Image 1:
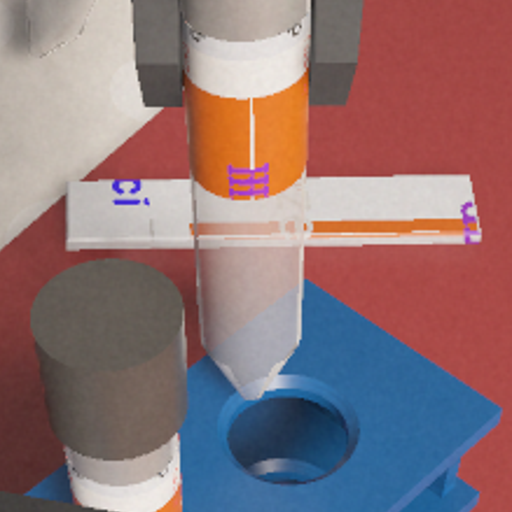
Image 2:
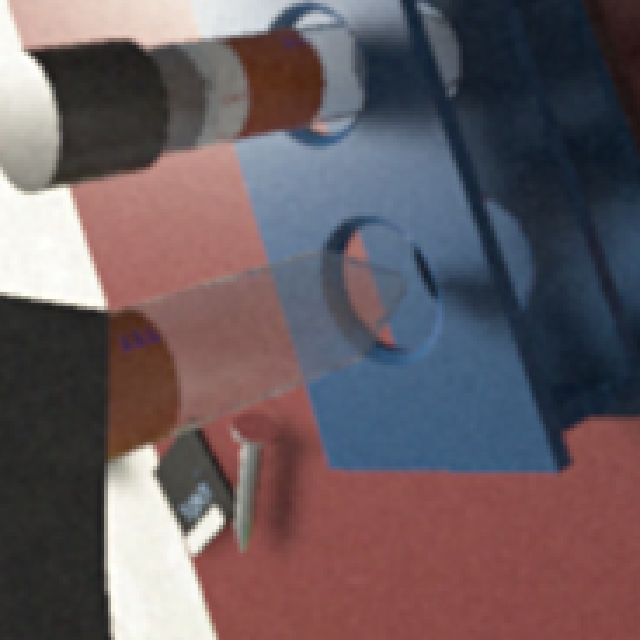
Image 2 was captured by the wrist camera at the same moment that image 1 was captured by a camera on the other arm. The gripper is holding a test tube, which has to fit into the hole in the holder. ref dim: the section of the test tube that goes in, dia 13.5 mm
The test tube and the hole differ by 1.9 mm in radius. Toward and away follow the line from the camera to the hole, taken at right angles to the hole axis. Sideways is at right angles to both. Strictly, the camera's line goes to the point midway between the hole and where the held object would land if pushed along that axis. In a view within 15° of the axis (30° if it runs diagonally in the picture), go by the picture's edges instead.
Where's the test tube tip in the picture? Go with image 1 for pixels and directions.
(251, 391)

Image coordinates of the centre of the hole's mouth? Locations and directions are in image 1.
(287, 428)

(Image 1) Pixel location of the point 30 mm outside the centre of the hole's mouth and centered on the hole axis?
(296, 275)

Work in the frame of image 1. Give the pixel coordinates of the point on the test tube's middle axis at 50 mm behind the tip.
(246, 95)

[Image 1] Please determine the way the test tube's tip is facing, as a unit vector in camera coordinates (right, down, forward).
[0.08, 0.55, 0.83]

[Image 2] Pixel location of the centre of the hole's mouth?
(377, 290)

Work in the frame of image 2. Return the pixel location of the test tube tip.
(396, 284)

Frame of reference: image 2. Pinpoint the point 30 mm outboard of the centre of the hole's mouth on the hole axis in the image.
(205, 353)

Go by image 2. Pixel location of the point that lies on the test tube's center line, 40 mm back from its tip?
(145, 371)

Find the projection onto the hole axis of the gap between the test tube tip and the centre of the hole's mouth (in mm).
3.3 mm

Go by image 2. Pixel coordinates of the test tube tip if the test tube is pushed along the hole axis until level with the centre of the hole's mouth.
(413, 278)

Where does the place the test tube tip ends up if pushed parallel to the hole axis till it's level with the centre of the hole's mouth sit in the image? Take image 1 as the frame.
(251, 406)

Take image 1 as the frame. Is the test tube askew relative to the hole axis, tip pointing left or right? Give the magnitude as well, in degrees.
right, 1 degree

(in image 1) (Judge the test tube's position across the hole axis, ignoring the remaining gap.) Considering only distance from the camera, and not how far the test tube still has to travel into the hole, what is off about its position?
It is too far from the camera

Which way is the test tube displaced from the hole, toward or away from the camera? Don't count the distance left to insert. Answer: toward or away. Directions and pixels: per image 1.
away

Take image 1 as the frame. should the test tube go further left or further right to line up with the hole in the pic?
further right

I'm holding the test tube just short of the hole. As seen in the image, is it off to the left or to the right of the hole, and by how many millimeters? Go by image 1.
To the left, 5.4 mm
